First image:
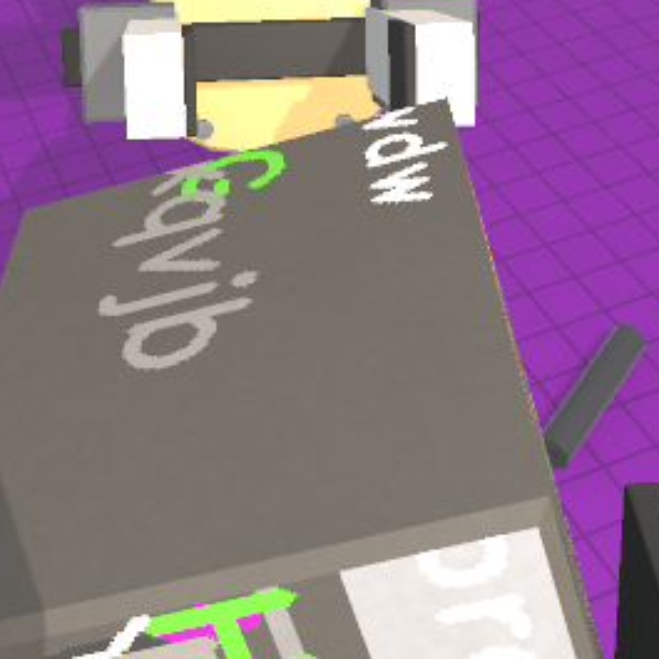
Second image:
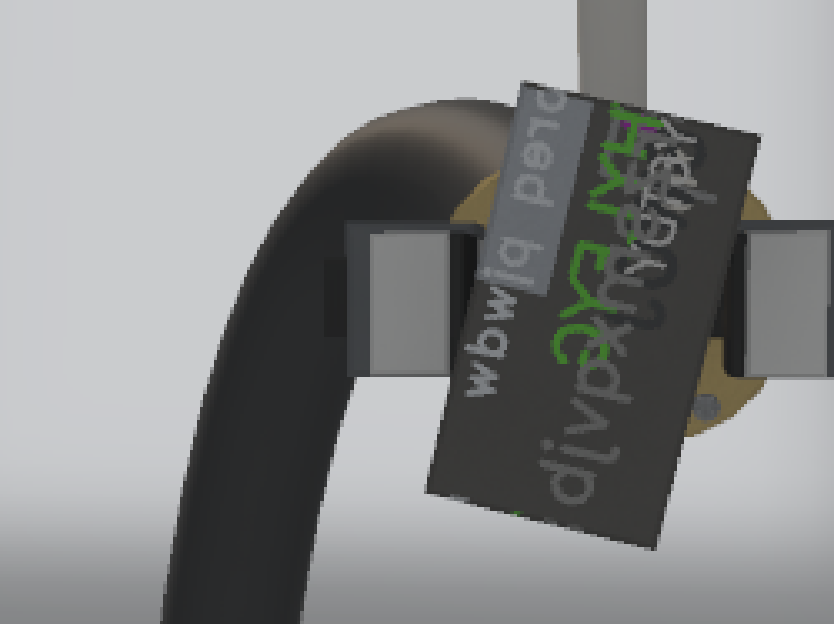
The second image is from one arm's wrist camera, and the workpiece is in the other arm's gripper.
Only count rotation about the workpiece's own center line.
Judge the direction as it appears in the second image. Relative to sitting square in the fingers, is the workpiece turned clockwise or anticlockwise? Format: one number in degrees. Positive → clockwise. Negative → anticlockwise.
13
